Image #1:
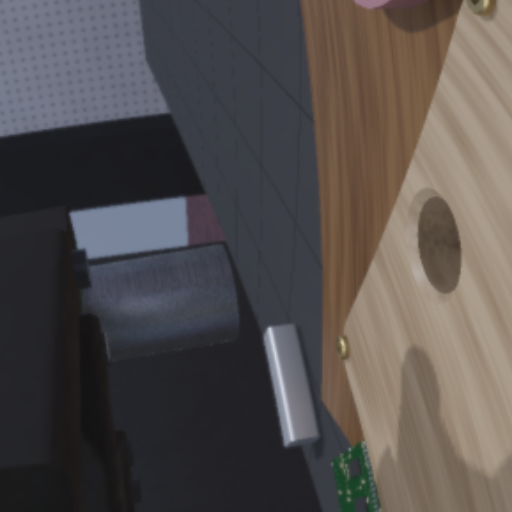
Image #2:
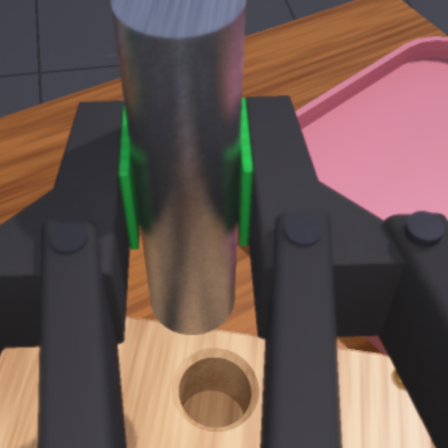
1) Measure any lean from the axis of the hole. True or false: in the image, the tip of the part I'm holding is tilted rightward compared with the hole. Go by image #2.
True
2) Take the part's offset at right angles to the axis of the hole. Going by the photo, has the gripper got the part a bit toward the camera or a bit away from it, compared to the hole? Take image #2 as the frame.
A bit away from the camera, 0.8 mm.
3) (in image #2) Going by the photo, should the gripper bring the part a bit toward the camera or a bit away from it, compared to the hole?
A bit toward the camera, 0.8 mm.
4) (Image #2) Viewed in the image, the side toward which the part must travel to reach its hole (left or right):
Right
